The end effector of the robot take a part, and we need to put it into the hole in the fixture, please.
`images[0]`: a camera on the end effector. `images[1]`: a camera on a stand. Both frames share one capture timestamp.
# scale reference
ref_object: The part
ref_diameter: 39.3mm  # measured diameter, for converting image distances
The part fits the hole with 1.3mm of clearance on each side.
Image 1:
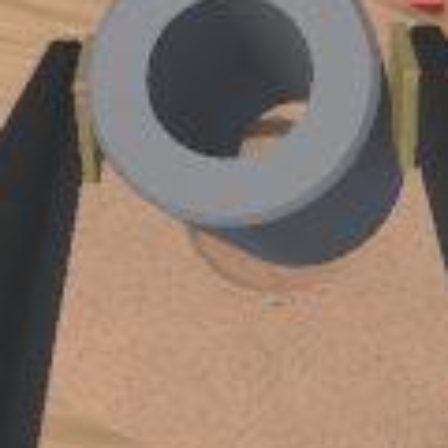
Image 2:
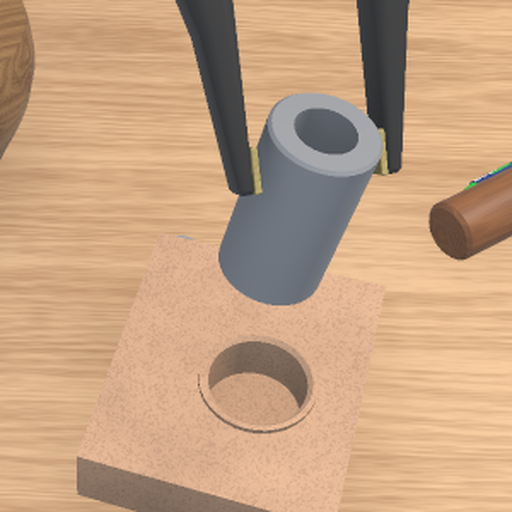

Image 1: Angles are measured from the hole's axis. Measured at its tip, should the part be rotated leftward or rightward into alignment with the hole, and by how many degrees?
Leftward, 9°
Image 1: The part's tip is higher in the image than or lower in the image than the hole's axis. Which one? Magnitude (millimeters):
lower, 2.1 mm
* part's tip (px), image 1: (298, 160)
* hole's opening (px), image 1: (275, 200)
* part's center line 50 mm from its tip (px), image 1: (253, 105)
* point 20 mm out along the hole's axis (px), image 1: (276, 189)
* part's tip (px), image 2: (269, 264)
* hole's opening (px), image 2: (258, 379)
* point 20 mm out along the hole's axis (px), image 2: (263, 352)
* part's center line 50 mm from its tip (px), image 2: (309, 171)
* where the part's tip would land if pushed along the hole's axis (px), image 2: (249, 376)
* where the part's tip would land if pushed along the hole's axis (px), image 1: (288, 208)
